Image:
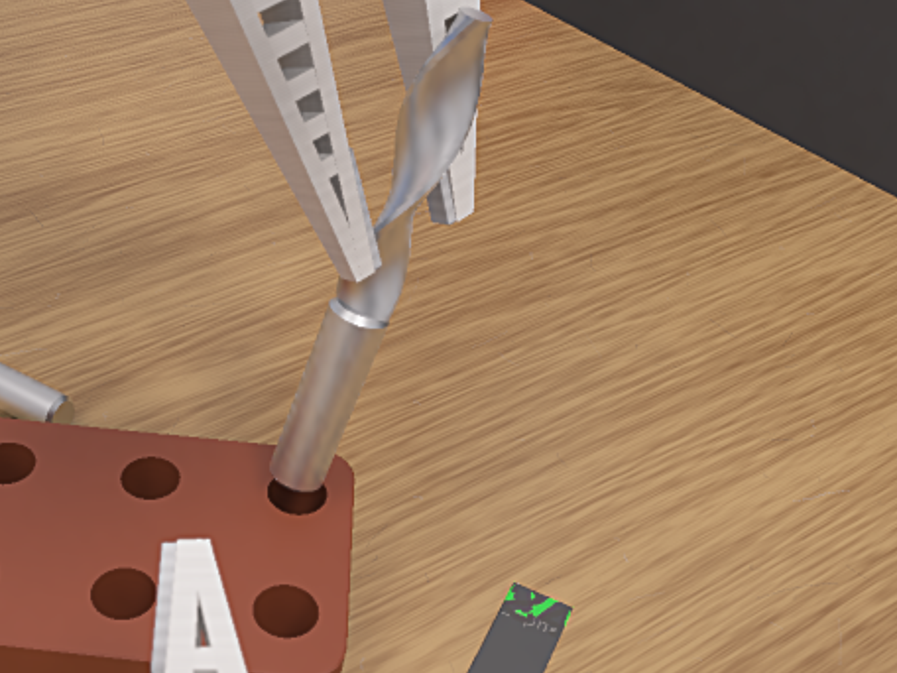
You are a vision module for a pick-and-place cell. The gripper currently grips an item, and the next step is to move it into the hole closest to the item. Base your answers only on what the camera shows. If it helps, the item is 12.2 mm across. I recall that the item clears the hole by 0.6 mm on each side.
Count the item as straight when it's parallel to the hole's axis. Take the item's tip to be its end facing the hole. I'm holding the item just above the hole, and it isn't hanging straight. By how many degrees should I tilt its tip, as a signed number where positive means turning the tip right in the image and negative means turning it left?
13°
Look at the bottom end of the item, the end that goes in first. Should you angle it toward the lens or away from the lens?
away
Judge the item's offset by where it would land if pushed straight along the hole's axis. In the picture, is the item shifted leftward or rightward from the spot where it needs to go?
It's shifted leftward.
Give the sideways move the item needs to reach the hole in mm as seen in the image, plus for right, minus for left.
+1 mm
